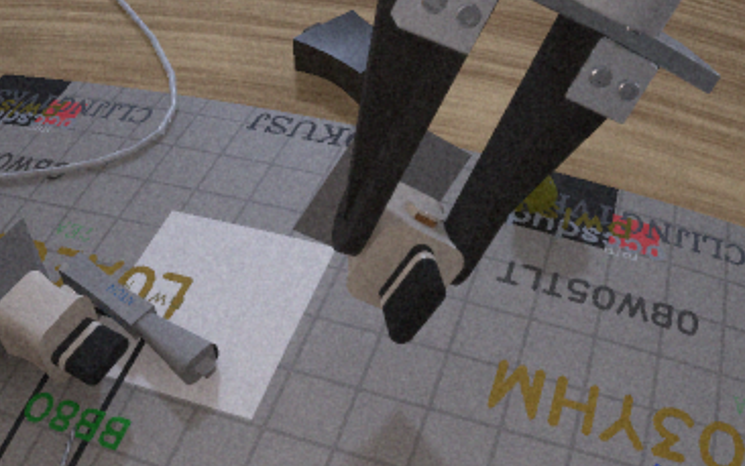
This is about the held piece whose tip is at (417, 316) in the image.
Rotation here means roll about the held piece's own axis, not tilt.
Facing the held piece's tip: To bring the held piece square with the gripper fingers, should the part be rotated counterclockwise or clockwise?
Counterclockwise
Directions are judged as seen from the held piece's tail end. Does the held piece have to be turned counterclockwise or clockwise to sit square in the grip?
Clockwise
